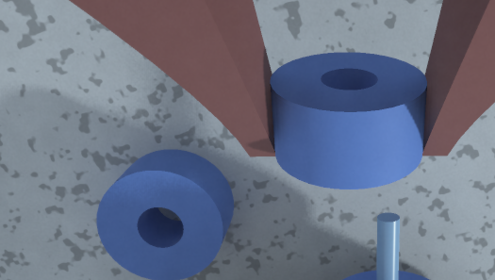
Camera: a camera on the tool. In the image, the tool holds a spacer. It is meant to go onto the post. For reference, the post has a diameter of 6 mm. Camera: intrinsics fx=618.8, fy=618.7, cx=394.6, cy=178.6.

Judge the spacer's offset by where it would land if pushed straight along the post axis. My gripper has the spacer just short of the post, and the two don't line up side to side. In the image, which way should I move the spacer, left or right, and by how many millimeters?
Right, 10 mm

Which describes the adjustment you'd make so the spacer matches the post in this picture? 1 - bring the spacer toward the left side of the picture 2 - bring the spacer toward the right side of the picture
2

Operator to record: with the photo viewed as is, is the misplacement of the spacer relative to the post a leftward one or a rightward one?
Leftward

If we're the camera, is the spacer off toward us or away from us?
toward us

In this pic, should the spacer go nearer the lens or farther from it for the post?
Farther

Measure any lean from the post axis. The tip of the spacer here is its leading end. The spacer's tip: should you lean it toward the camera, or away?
toward
